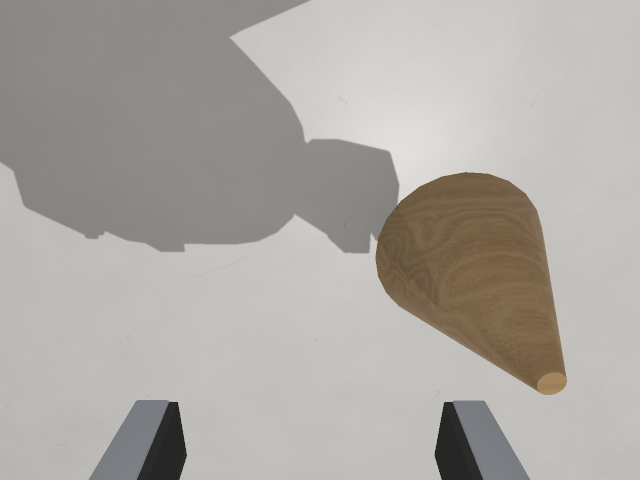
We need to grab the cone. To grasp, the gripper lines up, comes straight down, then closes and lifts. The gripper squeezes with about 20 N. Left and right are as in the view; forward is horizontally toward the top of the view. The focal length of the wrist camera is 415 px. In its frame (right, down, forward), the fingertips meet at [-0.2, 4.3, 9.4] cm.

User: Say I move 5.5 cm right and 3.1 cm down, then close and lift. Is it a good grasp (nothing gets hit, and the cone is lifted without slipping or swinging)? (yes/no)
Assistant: yes

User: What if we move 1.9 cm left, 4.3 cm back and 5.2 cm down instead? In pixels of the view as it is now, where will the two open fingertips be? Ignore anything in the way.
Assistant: [187, 397] and [338, 397]

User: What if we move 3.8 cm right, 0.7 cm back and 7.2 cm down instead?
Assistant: [336, 287] and [483, 287]
